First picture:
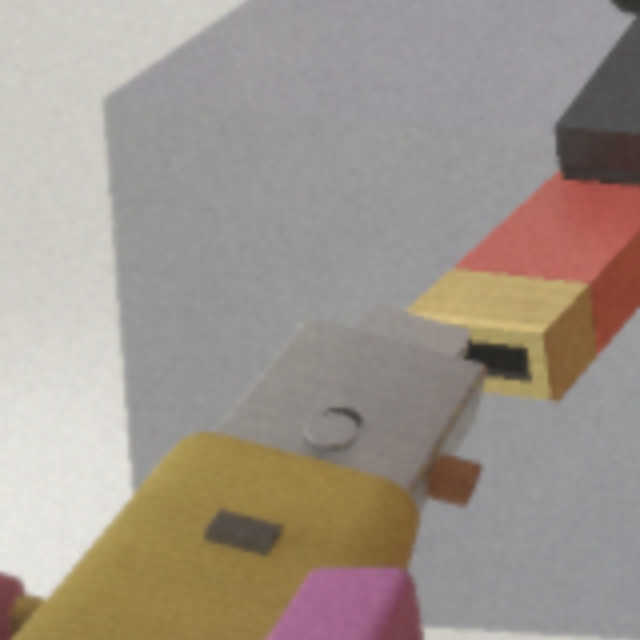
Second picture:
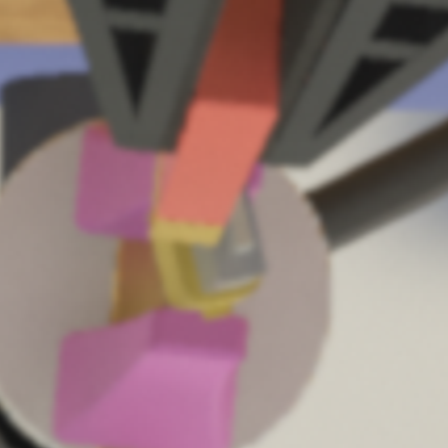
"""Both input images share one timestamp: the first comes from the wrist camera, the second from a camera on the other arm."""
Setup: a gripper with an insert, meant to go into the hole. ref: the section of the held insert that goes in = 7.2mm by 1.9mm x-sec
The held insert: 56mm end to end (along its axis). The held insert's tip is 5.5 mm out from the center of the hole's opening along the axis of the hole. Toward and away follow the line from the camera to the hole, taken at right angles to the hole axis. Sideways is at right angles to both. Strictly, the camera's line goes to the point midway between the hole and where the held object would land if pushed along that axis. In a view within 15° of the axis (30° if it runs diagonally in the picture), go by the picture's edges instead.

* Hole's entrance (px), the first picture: x=479, y=359
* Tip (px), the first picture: x=421, y=326
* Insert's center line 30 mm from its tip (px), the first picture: x=217, y=621
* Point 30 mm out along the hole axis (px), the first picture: x=215, y=632
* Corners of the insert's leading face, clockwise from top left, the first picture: x=375, y=302, x=472, y=329, x=467, y=350, x=370, y=323
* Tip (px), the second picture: x=238, y=215
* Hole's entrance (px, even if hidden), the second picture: x=186, y=187
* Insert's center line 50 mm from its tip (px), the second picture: x=185, y=259
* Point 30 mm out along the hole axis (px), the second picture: x=157, y=267
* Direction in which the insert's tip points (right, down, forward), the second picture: [0.08, -0.13, -0.99]
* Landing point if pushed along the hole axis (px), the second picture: x=245, y=199
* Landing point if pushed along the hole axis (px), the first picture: x=463, y=287

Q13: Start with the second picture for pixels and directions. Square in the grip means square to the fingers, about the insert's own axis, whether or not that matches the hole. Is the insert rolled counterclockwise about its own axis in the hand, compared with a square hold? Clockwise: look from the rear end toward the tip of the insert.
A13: No

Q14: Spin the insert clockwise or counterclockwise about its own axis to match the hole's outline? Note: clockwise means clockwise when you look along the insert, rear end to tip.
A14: Counterclockwise

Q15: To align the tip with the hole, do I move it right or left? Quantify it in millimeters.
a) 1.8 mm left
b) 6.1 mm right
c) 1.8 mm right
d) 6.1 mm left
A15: d

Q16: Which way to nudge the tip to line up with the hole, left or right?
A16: Left

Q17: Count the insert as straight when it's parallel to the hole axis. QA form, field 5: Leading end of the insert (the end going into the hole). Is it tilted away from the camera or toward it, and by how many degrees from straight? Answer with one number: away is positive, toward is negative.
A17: -10°

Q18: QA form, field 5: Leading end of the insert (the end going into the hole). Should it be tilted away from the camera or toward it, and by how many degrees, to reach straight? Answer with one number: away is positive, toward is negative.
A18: 10°
